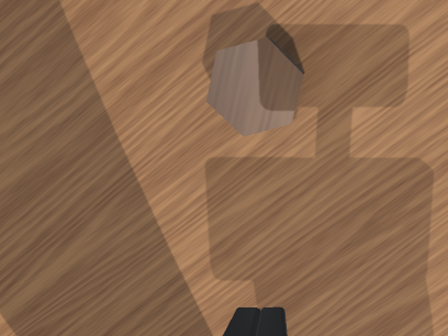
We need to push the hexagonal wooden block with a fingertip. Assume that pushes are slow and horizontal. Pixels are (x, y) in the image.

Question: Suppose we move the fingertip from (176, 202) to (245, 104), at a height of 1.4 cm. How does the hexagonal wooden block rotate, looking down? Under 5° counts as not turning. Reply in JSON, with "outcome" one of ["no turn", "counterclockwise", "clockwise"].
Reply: {"outcome": "no turn"}
